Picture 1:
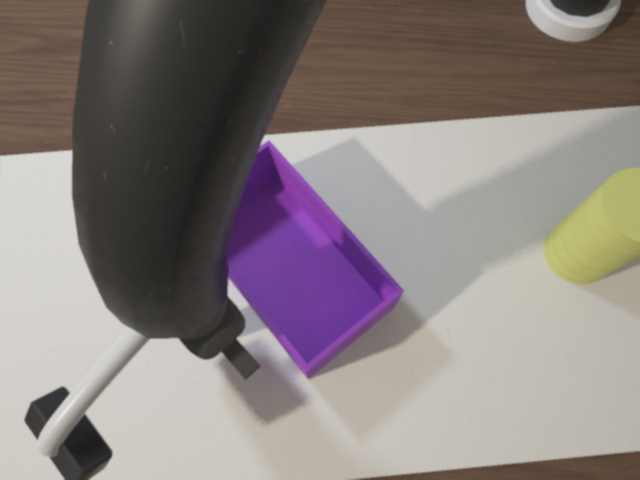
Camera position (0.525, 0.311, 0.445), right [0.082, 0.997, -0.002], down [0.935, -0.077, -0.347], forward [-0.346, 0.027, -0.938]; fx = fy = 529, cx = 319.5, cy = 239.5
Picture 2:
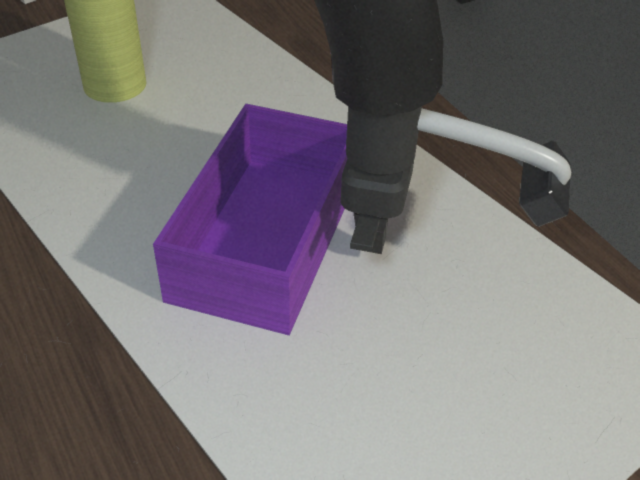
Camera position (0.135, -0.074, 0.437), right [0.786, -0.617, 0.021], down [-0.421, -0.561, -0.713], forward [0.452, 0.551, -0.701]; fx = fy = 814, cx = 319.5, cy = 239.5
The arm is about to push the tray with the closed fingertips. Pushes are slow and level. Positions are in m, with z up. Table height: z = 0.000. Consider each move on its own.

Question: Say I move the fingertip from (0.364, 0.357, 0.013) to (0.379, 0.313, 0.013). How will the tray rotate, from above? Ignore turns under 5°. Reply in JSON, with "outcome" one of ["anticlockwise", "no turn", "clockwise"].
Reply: {"outcome": "no turn"}

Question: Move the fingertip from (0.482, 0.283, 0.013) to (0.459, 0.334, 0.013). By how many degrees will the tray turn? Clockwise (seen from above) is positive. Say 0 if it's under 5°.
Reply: -24

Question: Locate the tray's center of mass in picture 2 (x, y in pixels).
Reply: (266, 217)

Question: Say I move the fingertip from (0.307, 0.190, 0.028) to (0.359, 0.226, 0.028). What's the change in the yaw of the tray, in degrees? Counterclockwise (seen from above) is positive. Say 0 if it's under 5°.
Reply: 10

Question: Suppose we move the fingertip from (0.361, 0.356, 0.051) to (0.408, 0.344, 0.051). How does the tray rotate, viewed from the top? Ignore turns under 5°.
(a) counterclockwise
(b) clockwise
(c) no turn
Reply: b

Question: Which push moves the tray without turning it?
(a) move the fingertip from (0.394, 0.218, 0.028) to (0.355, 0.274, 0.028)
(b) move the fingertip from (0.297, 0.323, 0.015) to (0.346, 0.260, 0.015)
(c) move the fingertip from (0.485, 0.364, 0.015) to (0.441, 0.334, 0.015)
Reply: (c)

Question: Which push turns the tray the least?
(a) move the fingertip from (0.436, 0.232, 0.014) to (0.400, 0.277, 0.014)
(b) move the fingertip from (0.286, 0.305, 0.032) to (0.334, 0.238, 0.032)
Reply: (a)
